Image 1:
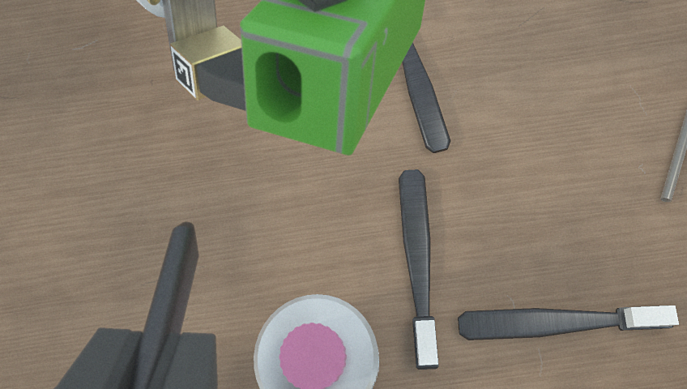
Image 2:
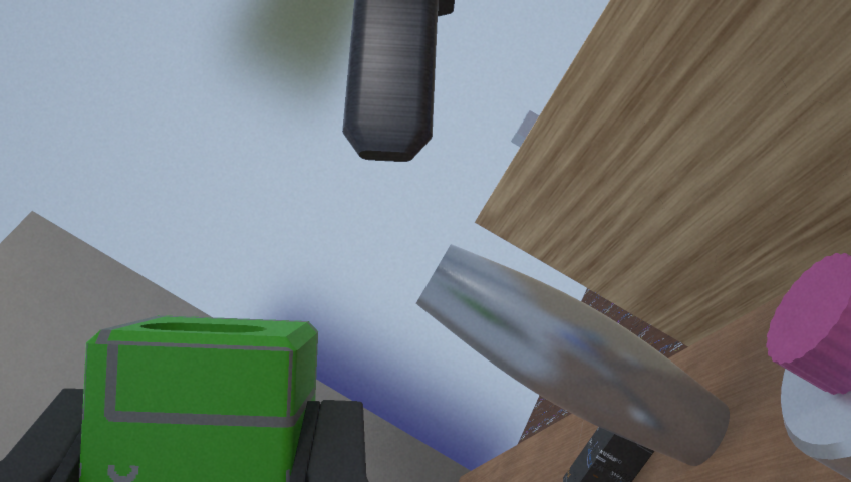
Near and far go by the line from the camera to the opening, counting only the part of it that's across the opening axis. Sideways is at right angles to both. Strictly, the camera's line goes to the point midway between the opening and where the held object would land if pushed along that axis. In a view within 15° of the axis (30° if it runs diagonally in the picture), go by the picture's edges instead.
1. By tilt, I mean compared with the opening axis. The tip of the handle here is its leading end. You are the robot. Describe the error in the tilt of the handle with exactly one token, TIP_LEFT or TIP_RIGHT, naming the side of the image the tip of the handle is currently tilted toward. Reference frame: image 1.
TIP_LEFT
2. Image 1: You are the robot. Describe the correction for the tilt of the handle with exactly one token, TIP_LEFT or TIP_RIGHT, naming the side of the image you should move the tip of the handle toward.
TIP_RIGHT
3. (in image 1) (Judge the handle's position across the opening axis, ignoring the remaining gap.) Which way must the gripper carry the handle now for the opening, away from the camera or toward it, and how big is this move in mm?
Toward the camera, 33.7 mm.
